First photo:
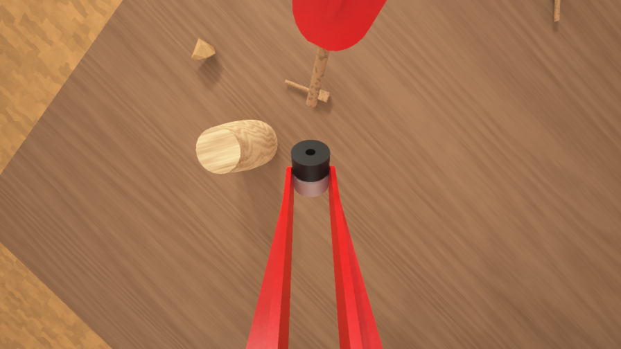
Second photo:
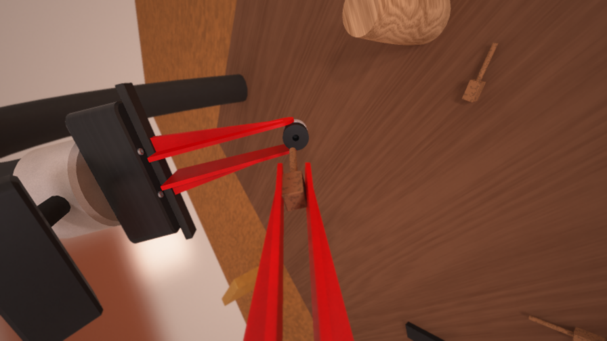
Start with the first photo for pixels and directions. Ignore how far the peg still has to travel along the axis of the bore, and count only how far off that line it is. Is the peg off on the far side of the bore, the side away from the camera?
No
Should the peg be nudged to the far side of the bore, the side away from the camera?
Yes
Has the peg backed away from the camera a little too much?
No
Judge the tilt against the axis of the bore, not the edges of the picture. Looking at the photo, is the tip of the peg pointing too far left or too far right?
It's pointing too far left.
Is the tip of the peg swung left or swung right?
It's swung left.
